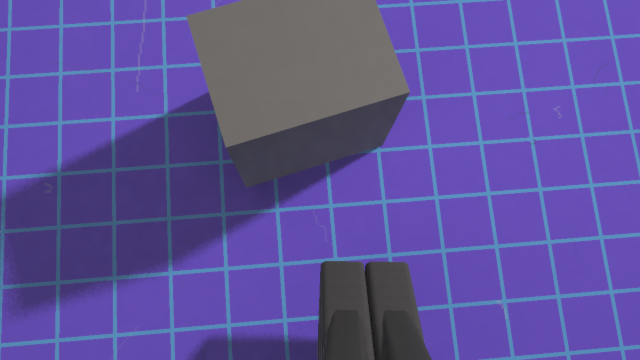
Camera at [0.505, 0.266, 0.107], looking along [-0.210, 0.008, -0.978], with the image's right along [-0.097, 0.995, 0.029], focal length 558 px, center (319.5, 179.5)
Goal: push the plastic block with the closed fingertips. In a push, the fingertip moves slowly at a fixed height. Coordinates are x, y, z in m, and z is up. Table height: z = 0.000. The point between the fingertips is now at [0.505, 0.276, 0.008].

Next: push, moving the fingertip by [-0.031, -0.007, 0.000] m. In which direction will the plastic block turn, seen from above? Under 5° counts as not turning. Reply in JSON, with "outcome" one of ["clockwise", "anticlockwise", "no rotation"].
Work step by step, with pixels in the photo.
The push goes from [360, 304] to [338, 132].
In the photo, it goes mostly up.
The center of mass is at [298, 89]. Projected to the push's height, it's at [298, 102].
The push's line passes right of the center of mass.
Pushing up, right of the center of mass, turns it counterclockwise.
Answer: {"outcome": "anticlockwise"}
